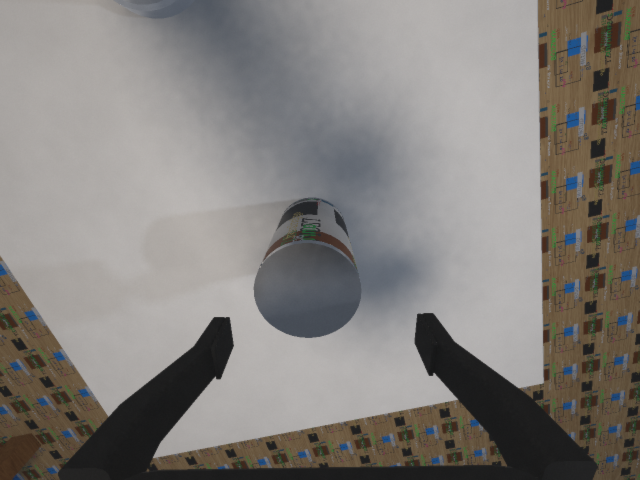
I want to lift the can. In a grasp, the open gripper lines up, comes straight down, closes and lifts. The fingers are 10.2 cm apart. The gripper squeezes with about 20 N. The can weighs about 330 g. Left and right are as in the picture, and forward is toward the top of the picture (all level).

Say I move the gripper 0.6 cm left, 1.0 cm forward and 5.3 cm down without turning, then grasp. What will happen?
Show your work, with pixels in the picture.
Open fingertips: [242, 272] and [386, 269]
Their height above the table: 9.1 cm
Way in: clear.
The fingers overlap it by 3.1 cm from their tips.
Width at the pads: 6.5 cm
Once gripped, the pads press on it head-on.
Weight: about 330 g
Center of mass: [310, 254], 0.1 cm horizontally from the middle of where it's gripped
The pads can hold that.
Answer: It's held firmly, and lifts cleanly.

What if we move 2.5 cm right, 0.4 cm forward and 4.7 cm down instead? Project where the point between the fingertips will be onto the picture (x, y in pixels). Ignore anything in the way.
[359, 282]

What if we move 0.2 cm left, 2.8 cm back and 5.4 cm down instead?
[320, 316]
